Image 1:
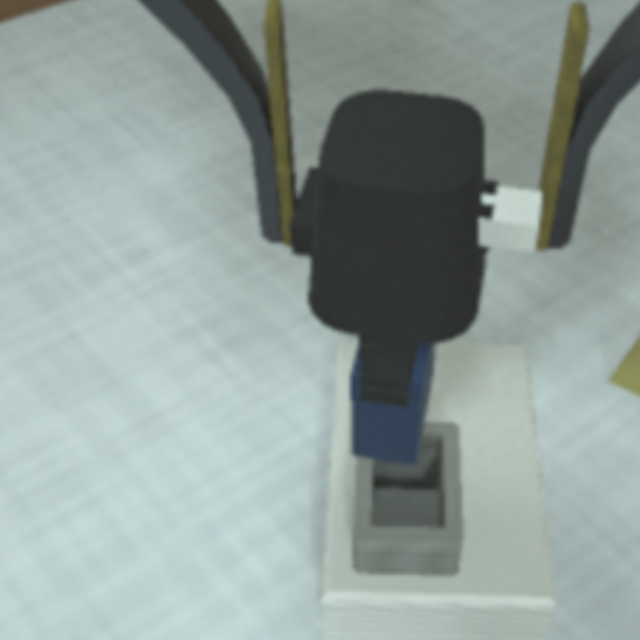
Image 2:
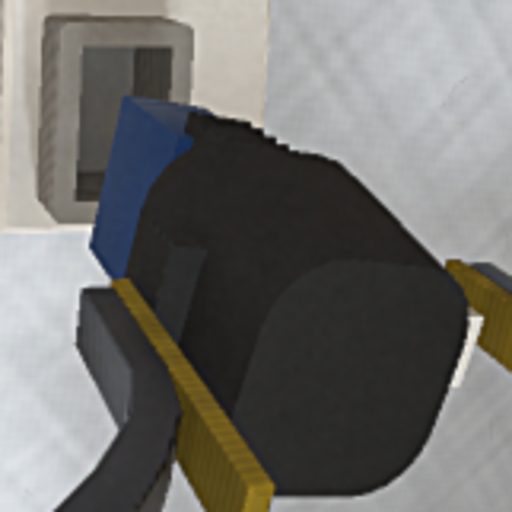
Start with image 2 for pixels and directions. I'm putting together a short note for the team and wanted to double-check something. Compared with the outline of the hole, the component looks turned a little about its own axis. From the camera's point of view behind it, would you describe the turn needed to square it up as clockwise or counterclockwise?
Counterclockwise
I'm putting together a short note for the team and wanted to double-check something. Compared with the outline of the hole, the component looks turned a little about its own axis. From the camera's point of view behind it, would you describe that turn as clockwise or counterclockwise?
Clockwise
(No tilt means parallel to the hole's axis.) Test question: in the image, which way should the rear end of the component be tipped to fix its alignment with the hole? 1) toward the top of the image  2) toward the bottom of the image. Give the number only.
1
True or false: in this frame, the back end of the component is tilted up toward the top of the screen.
False
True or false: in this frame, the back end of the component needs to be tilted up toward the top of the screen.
True
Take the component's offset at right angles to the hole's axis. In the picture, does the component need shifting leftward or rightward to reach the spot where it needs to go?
It needs shifting rightward.
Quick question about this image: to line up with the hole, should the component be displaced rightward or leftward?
It should be displaced rightward.
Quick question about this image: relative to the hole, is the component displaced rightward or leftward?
It's displaced leftward.
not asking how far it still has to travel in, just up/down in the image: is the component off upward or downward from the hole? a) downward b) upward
a
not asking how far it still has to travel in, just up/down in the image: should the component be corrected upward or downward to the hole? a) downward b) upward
b
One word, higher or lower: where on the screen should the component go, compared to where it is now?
higher
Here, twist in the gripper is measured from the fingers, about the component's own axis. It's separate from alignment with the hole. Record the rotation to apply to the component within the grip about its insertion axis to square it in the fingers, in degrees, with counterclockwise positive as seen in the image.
+8.8°
